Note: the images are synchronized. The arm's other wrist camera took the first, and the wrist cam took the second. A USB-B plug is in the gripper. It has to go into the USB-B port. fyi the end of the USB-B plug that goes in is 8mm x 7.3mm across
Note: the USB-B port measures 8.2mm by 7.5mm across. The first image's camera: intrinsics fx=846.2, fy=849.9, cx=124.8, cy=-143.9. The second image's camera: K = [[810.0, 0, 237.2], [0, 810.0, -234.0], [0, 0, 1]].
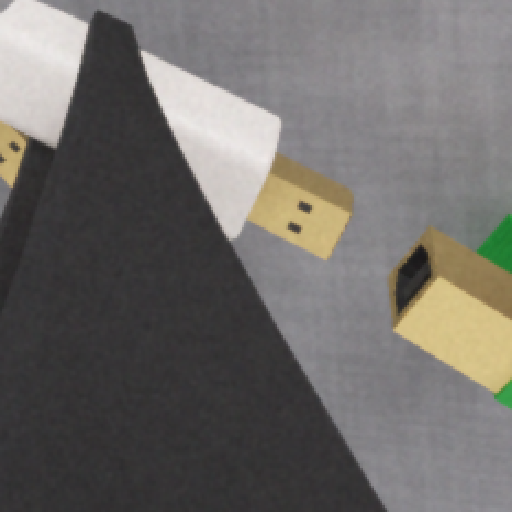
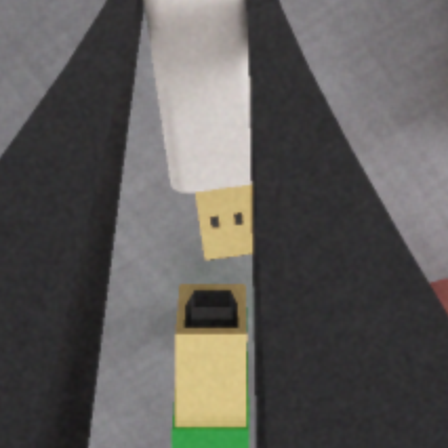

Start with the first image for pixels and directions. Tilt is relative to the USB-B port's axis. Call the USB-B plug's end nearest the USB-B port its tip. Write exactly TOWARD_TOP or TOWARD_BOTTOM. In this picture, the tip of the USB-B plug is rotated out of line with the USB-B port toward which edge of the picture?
TOWARD_TOP
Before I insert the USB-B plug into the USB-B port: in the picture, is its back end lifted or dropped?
Dropped
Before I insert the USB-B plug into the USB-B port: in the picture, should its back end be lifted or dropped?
Lifted
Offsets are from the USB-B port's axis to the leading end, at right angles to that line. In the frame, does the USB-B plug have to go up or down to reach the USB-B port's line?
It has to go down in the frame.
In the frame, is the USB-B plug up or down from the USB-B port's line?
It's up from the line in the frame.
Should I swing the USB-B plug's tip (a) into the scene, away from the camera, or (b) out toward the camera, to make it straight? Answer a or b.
a
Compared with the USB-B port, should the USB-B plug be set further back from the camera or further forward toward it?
Further back
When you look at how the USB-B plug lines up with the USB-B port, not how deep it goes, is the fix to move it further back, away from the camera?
Yes
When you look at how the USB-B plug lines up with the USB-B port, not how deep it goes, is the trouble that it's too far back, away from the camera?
No
